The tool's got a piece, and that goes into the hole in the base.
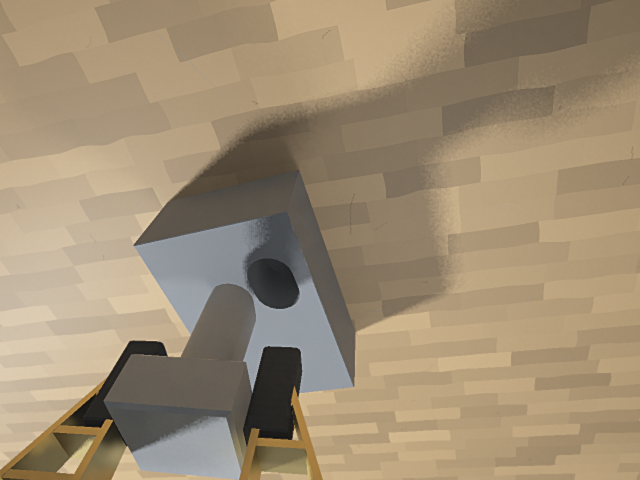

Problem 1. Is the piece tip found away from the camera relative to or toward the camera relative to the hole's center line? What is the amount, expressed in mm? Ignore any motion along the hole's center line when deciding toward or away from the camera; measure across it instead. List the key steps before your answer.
Tip at [234, 306], hole at [273, 284]
Gap along the axis ≈ 7.5 mm
Pushed straight in, it lands at [239, 291]
Its miss has a component of 16.2 px away from the camera
Scale that way ≈ 2.14 px/mm
Offset = 16.2 / 2.14 = 7.6 mm
Answer: Away, 7.6 mm
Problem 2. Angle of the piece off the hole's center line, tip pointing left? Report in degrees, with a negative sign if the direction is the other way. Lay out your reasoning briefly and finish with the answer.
Tip at [234, 306]
30 mm back along its center line: [204, 381]
If it were straight, that would be at [207, 380]
The difference has a component of 1.8 px left
At about 3.63 px/mm, that's 1.8 / 3.63 = 0.5 mm
Its back end leans asin(0.5 / 30) = 1° that way, so its tip points right
Answer: -1
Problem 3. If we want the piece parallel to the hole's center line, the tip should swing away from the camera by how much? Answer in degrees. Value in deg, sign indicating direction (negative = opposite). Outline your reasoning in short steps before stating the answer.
If it were straight, the piece would be seen about 46° from end-on
It's seen about 47° from end-on
Its back end leans 47 - 46 = 1° away from the camera, so its tip points toward the camera
Answer: 1
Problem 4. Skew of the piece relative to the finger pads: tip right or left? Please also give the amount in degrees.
Right, 1°
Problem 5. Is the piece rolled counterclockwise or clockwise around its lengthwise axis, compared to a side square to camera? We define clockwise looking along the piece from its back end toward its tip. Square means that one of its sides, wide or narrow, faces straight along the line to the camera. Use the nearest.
Counterclockwise
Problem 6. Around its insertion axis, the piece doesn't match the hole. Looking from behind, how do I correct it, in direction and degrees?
Counter-clockwise by 15°
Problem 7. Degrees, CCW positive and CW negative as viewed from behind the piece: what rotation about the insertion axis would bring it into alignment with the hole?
15°
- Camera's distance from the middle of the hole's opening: 14.6 cm
